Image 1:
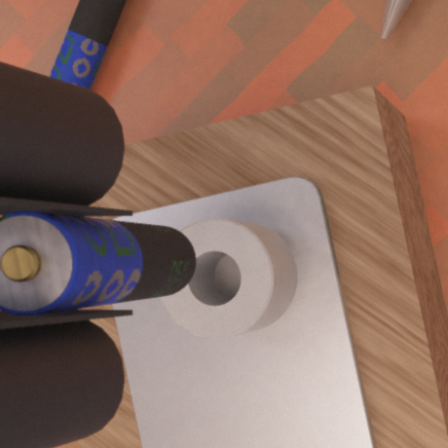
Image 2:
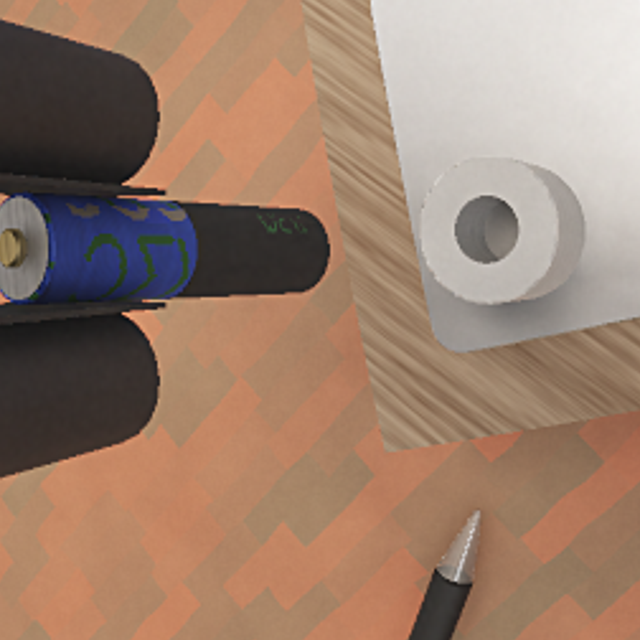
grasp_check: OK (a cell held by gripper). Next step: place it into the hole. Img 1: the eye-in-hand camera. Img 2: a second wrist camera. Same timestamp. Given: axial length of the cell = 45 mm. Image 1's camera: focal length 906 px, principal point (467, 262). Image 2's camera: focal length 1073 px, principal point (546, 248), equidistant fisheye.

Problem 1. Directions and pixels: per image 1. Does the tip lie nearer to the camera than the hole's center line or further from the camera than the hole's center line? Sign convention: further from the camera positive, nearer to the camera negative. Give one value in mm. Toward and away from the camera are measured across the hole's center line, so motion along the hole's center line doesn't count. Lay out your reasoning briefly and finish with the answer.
Image 1: tip at (161, 261), hole at (214, 278)
Image 2: tip at (297, 251), hole at (486, 229)
Let g be the gap along the axis, d the offset away from image 1's camera, and s the offset downward in image 1
s ≈ -3.2 mm
In image 1 it looks 7.4 mm out along the axis: 0.36 g + 0.93 d + 0.02 s = 7.4
In image 2 it looks 23.3 mm out along the axis: 0.34 g - 0.94 d + 0.09 s = 23.3
Solving: g = 44.2 mm, d = -9.1 mm
=> -9.1
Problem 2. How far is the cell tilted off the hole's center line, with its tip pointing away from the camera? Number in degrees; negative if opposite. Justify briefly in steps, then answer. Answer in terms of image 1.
Tip at (161, 261)
30 mm back along its center line: (80, 262)
If it were straight, that would be at (47, 261)
The difference has a component of 31.3 px nearer to the camera
At about 8.31 px/mm, that's 31.3 / 8.31 = 3.8 mm
Its rear end leans asin(3.8 / 30) = 7° that way, so its tip points further from the camera
=> +7
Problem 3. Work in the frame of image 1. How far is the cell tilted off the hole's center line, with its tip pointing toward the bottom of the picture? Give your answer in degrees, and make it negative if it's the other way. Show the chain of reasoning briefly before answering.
Tip at (161, 261)
30 mm back along its center line: (80, 262)
If it were straight, that would be at (47, 261)
The difference has a component of 2.1 px toward the bottom of the picture
At about 8.73 px/mm, that's 2.1 / 8.73 = 0.2 mm
Its rear end leans asin(0.2 / 30) = 0° that way
=> 0
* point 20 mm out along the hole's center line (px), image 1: (171, 280)
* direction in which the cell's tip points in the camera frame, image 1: [-0.03, -0.01, 1.00]
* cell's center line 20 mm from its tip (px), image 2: (188, 250)
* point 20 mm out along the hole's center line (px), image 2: (438, 226)
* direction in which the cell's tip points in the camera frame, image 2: [0.41, 0.01, 0.91]
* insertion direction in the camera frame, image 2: [0.29, 0.00, 0.96]
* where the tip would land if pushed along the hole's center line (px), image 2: (434, 251)
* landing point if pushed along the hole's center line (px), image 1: (259, 260)
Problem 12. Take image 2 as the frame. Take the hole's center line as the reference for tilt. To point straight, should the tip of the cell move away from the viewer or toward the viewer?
away
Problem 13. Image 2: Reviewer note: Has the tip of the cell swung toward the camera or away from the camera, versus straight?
The tip has swung 7° toward the camera.
